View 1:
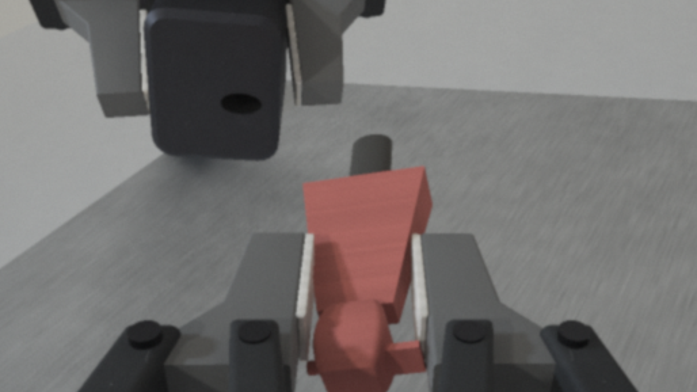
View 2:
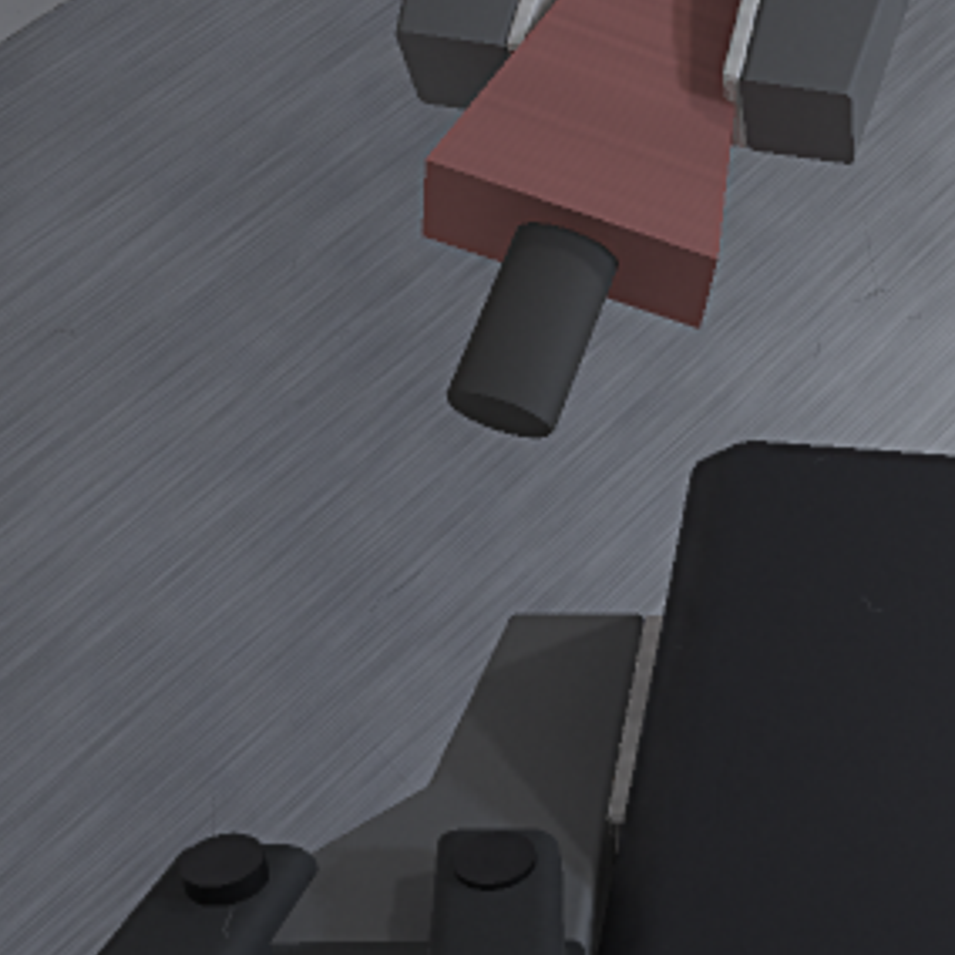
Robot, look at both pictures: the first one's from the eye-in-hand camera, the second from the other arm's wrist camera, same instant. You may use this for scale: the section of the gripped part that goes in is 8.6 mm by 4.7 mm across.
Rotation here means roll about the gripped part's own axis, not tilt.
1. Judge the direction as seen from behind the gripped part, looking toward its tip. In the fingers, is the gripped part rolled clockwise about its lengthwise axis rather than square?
no
